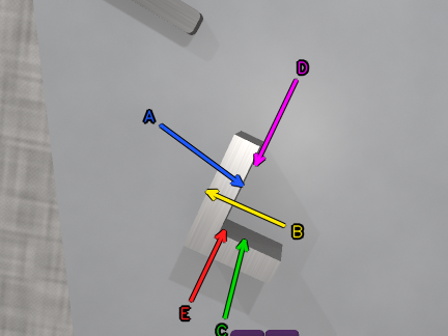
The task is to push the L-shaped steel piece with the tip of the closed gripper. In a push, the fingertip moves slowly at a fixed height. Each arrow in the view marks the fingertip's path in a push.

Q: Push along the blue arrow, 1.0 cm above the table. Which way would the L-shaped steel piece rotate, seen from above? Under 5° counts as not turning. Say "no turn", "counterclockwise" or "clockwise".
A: clockwise
